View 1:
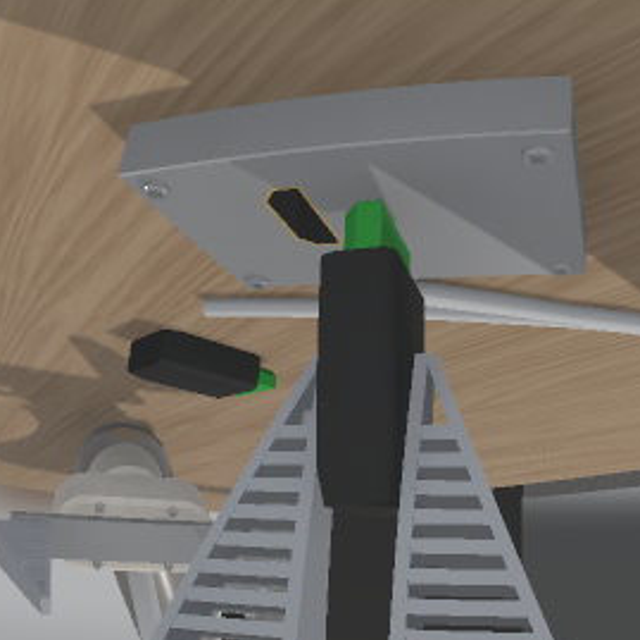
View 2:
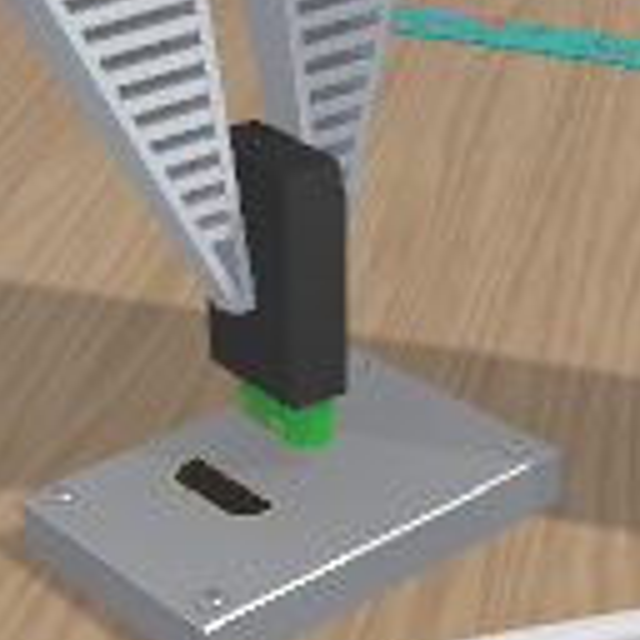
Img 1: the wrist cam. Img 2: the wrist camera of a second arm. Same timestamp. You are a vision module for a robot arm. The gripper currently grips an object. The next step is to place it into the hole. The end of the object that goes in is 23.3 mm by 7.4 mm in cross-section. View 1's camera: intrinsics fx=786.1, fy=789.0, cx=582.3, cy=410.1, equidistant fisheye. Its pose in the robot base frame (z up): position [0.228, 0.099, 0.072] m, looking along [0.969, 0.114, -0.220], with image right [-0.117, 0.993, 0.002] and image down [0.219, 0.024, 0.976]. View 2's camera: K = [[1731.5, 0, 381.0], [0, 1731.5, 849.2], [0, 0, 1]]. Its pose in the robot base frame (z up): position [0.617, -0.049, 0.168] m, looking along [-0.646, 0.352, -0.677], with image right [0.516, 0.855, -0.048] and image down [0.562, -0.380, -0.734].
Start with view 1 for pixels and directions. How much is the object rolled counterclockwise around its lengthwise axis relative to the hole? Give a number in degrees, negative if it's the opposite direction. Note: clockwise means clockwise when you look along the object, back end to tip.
-3
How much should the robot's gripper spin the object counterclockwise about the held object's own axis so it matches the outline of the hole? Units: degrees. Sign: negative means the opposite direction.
3
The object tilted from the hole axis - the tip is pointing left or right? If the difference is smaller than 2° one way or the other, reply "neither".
left
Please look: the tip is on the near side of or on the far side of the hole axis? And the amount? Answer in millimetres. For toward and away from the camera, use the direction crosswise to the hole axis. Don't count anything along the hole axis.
near side, 9.7 mm
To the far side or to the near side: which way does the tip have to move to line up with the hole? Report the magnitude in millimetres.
far side, 9.7 mm
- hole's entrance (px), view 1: (301, 218)
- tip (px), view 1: (377, 229)
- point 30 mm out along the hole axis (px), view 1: (283, 370)
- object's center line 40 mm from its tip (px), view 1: (376, 451)
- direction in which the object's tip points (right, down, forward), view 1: [-0.06, -0.98, 0.20]
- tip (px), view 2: (279, 422)
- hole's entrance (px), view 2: (219, 489)
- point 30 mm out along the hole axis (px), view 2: (199, 334)
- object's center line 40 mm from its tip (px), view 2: (272, 206)
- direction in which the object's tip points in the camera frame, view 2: [-0.01, 0.75, 0.66]
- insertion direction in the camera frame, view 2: [0.05, 0.73, 0.68]
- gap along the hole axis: 5.3 mm
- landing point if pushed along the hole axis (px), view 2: (281, 448)
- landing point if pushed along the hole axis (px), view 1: (380, 203)
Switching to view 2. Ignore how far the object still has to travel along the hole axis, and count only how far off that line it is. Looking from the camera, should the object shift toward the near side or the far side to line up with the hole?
Near side
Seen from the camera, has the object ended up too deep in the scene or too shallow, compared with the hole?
Too deep
